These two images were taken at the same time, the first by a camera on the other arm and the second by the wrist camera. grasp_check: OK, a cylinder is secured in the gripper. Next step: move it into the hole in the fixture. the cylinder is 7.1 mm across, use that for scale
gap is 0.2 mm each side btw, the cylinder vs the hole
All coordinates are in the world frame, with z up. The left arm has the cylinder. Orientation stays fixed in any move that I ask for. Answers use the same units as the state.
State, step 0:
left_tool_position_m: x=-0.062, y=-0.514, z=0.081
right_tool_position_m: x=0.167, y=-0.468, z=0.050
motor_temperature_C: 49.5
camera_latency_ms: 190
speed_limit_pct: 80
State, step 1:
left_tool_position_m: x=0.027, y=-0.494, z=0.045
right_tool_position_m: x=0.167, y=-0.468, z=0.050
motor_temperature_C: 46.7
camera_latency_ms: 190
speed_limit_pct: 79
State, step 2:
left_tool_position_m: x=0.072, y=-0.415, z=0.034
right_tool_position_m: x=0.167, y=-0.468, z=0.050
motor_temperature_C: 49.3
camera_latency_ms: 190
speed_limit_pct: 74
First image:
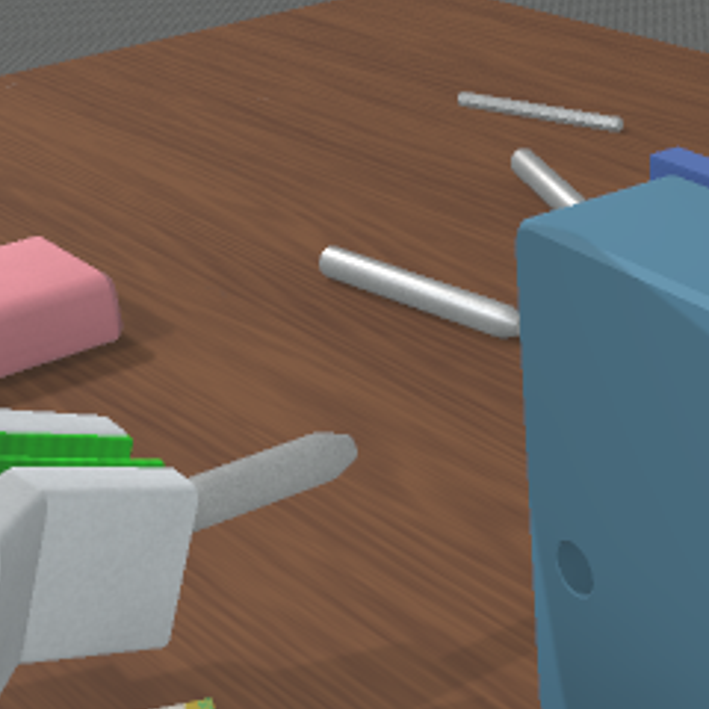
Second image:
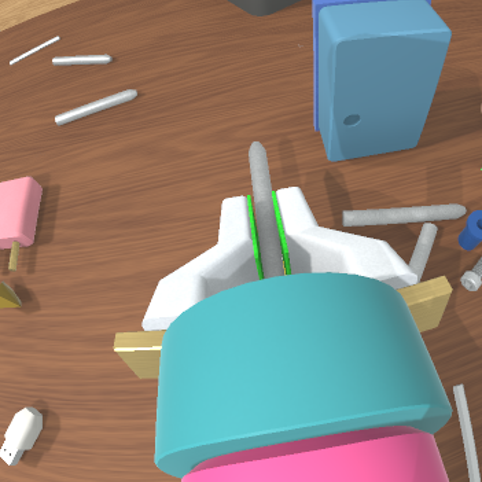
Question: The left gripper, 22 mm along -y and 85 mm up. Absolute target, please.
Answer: x=0.072, y=-0.437, z=0.119
